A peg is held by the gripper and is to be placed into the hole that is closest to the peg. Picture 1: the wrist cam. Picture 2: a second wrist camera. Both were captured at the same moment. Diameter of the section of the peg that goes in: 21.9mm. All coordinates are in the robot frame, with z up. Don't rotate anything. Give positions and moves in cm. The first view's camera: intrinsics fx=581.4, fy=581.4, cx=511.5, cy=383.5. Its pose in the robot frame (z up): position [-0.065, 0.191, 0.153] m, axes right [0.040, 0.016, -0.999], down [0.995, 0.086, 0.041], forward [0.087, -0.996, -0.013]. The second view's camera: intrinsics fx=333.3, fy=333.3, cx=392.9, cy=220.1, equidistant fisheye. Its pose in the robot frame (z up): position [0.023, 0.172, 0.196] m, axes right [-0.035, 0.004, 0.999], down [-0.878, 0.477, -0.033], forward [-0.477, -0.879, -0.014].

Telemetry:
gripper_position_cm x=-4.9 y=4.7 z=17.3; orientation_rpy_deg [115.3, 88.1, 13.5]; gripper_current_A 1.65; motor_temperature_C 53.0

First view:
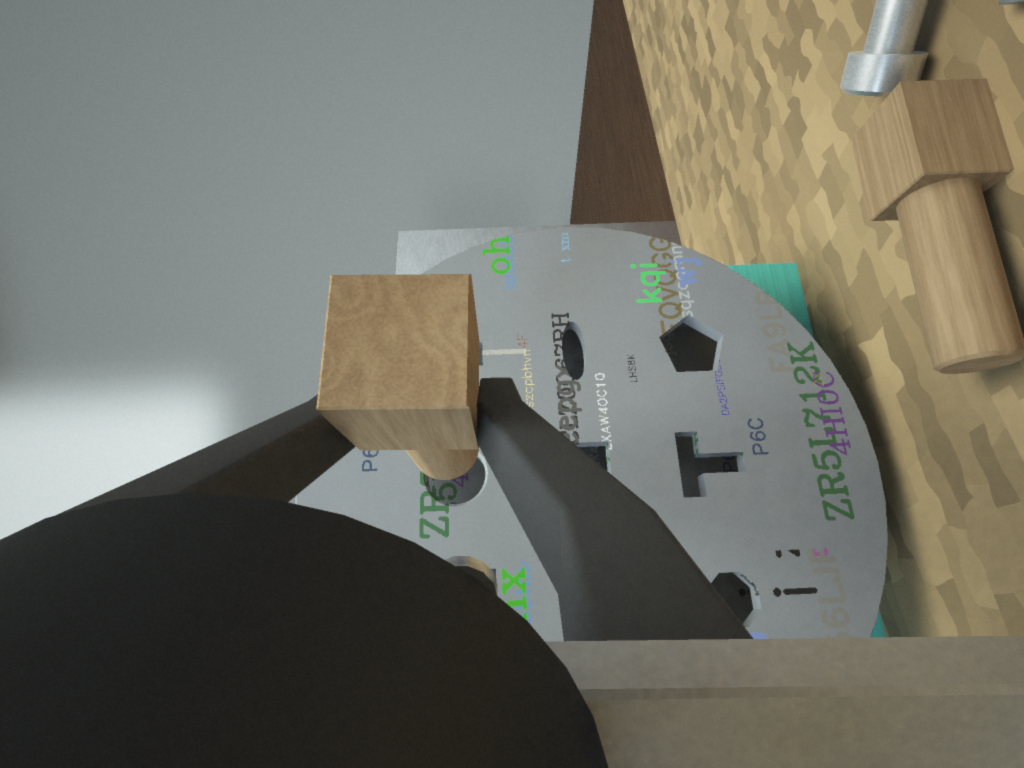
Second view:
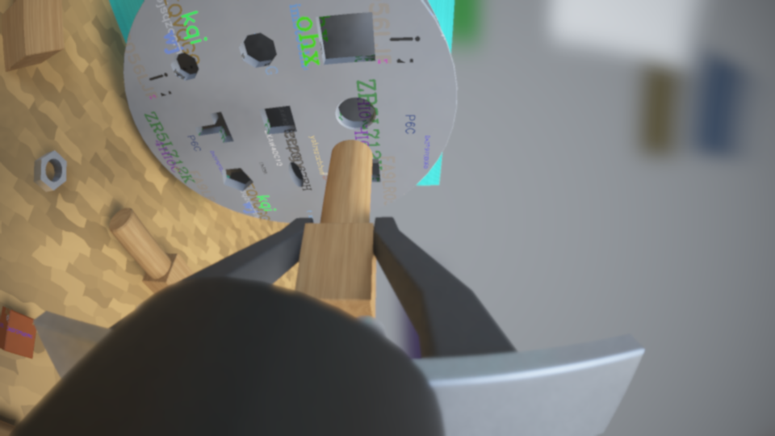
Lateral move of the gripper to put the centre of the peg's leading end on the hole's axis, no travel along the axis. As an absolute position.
x=-4.7 y=4.8 z=17.3
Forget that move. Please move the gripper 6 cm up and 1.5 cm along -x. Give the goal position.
x=-6.4 y=4.7 z=23.3
